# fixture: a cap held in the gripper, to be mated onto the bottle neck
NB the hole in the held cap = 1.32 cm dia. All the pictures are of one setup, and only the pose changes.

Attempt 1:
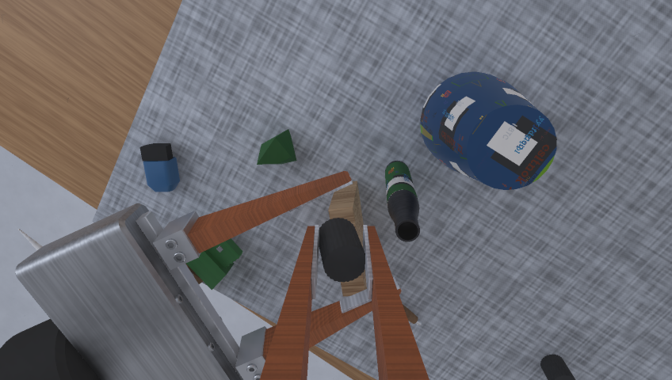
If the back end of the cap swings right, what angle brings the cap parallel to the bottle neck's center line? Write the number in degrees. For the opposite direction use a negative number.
-15

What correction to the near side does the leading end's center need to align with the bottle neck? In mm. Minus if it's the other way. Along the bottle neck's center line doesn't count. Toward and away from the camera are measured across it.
-0.6

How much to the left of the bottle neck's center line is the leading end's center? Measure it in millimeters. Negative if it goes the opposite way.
34.9

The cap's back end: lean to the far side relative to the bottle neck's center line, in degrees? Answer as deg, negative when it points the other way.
8

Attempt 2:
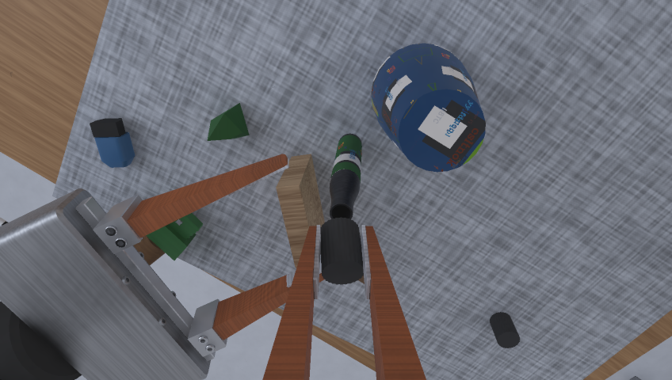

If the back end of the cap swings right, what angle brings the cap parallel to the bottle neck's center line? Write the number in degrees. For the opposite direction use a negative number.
-10

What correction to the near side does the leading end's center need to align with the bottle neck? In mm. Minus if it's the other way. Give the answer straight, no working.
1.5

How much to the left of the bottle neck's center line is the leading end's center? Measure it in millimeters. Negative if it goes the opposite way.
-0.2

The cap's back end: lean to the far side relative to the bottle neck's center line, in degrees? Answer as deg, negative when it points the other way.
19

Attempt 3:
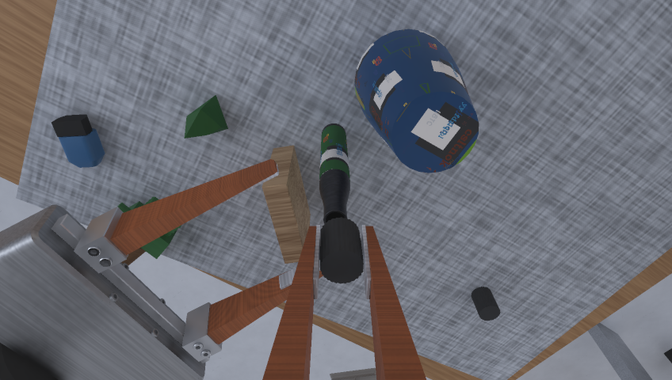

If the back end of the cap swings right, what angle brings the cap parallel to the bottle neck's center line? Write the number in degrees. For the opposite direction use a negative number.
-1

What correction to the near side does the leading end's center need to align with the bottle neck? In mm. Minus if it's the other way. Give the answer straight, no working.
0.5

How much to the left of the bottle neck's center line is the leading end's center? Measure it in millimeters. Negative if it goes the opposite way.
-2.0

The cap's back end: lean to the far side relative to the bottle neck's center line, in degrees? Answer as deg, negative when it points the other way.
0

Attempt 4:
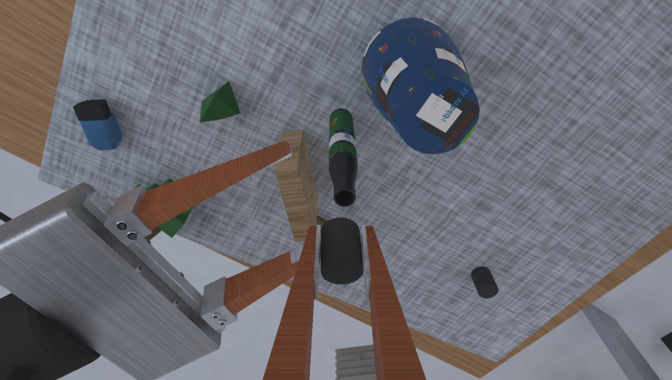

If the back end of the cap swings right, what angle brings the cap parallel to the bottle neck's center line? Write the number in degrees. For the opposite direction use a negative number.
-1

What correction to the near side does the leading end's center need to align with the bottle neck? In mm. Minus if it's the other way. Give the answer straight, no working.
0.4

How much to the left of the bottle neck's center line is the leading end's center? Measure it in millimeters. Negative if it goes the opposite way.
3.1

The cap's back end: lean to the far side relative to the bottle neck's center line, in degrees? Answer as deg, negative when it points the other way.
8

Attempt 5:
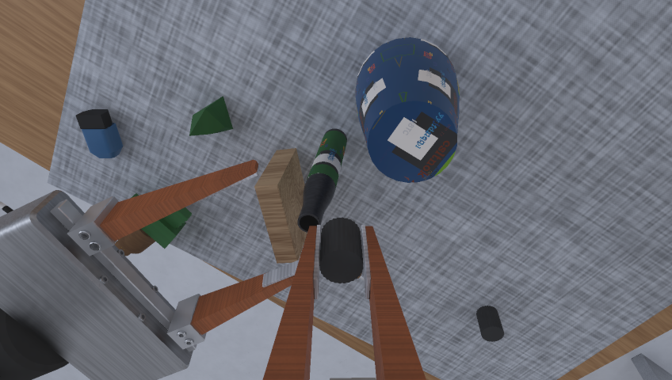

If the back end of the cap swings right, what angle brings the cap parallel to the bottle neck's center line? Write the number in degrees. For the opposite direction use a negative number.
-7

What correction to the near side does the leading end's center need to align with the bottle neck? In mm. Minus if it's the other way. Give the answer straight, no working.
-5.9

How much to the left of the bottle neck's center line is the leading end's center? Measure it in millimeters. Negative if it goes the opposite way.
-16.7

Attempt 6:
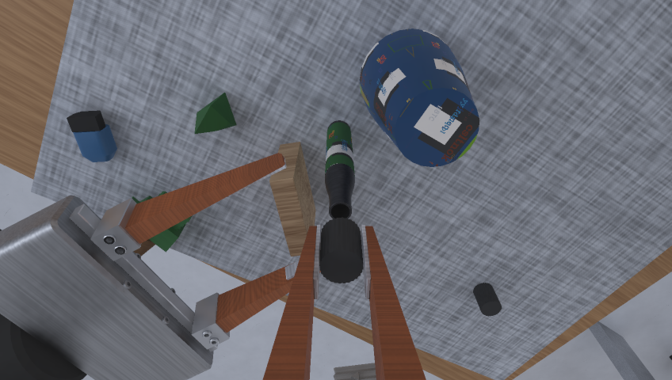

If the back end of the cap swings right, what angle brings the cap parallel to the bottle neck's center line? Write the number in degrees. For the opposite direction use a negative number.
0

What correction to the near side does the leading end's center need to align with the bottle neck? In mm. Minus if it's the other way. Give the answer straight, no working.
0.0

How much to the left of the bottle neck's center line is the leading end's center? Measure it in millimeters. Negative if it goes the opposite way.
0.0

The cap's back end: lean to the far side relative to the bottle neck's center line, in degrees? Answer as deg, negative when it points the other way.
0

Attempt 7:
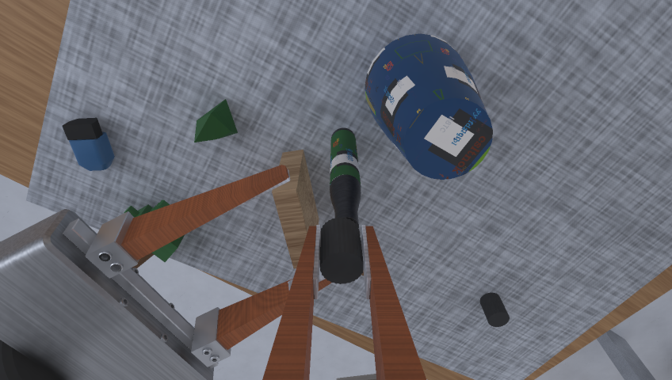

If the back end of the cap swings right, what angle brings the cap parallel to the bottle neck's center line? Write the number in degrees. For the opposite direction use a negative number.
-2

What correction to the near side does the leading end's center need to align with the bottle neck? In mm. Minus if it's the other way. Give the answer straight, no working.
-1.8

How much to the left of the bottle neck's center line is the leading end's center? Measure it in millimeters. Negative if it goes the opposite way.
3.5

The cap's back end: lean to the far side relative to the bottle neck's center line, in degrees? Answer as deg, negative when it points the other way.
3

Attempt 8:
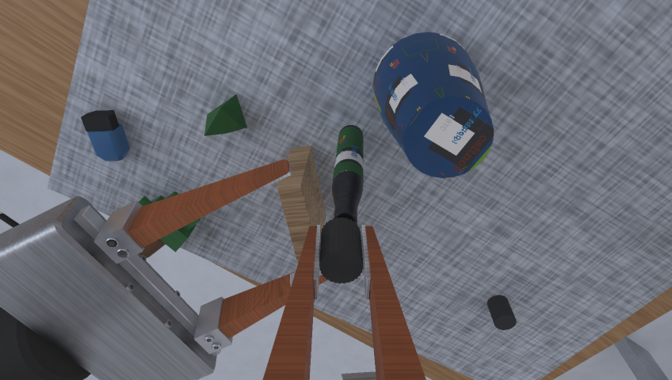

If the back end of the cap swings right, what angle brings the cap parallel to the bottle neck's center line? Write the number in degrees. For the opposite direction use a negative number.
-3

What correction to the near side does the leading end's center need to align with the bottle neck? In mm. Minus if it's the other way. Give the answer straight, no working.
-0.8

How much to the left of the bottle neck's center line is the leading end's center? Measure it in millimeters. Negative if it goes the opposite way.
1.8

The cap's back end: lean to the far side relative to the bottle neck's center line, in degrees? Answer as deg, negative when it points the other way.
0
